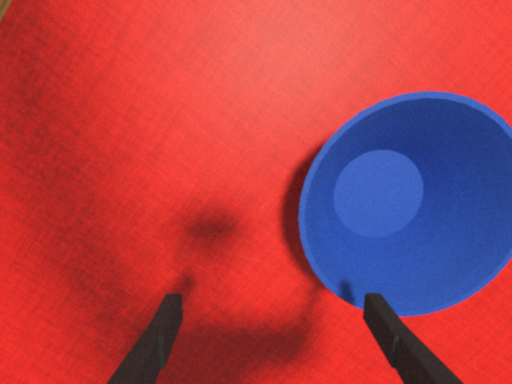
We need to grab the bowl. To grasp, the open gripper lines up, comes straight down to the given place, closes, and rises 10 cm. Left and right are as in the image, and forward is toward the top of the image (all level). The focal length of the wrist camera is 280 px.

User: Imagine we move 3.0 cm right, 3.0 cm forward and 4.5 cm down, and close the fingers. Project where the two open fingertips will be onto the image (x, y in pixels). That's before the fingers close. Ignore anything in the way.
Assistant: [244, 219] and [386, 219]

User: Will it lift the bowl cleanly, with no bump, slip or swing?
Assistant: No

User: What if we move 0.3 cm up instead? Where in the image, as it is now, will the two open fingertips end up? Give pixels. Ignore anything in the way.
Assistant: [181, 310] and [365, 309]

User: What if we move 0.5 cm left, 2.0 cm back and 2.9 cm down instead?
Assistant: [187, 306] and [334, 306]
